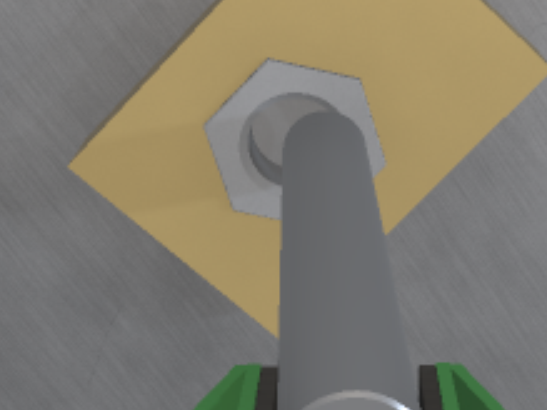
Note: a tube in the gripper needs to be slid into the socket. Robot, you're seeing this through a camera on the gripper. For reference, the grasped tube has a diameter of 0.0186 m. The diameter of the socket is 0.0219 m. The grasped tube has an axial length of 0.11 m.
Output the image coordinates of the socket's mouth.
(295, 146)
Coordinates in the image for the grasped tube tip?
(324, 150)
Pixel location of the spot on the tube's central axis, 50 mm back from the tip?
(333, 247)
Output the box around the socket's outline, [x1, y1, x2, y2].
[247, 101, 343, 191]
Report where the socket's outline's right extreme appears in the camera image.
(343, 148)
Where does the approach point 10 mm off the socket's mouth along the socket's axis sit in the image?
(294, 162)
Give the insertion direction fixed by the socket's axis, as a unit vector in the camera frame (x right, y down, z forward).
[-0.05, -0.24, 0.97]
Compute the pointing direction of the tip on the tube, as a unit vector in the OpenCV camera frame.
[-0.08, -0.24, 0.97]
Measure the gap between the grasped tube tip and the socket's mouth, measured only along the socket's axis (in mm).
7.0 mm
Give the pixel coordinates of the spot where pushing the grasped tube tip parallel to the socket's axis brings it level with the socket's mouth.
(324, 140)
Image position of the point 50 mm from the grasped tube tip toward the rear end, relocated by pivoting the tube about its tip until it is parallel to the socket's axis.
(325, 248)
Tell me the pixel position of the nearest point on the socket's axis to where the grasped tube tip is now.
(294, 157)
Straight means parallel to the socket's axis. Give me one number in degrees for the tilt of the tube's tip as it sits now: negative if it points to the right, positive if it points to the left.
+2°
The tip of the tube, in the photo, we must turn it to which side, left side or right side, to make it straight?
right
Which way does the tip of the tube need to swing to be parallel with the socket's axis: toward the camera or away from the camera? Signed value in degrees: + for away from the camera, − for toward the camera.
0
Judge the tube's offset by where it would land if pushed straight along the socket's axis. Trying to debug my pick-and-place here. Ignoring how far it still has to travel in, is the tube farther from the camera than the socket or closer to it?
Closer
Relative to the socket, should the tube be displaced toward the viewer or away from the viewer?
Away from the viewer
